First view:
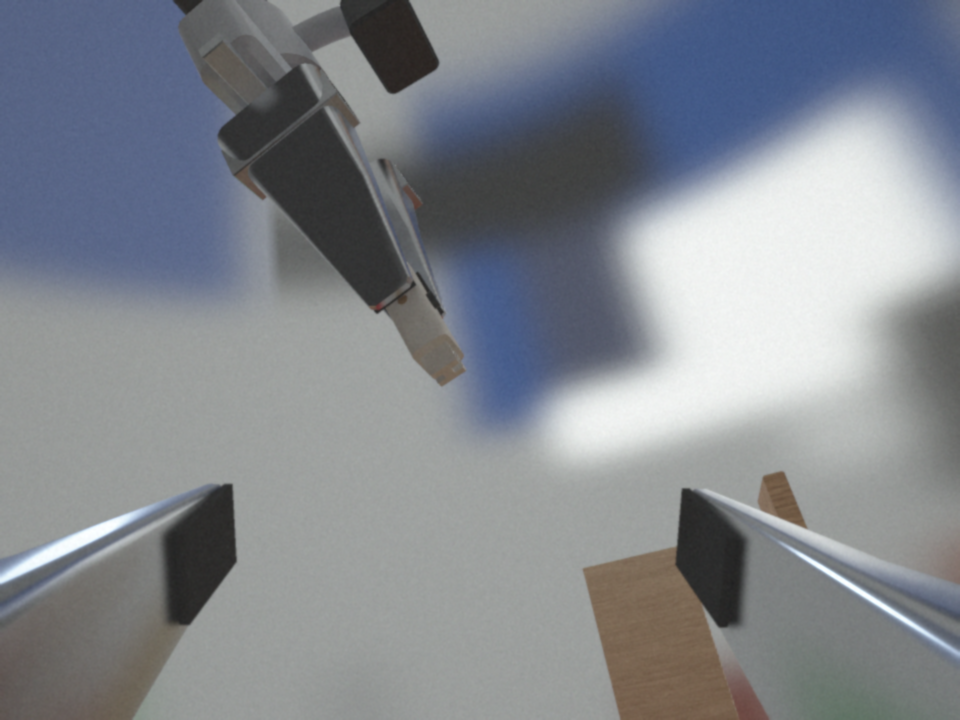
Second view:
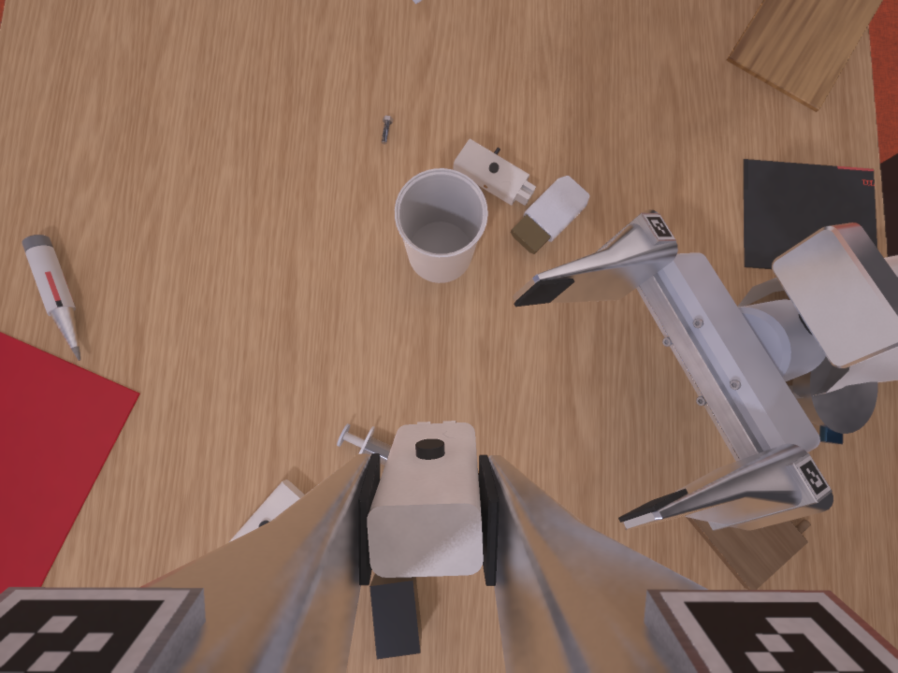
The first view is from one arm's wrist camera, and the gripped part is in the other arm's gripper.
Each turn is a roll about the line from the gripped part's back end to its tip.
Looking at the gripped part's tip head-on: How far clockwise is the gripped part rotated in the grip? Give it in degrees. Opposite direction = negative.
4
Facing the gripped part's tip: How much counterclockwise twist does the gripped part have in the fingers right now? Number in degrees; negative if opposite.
-4
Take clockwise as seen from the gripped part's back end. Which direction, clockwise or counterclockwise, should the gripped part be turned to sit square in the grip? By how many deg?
4° clockwise
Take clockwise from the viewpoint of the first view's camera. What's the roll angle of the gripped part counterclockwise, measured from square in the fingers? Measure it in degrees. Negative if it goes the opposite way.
-4
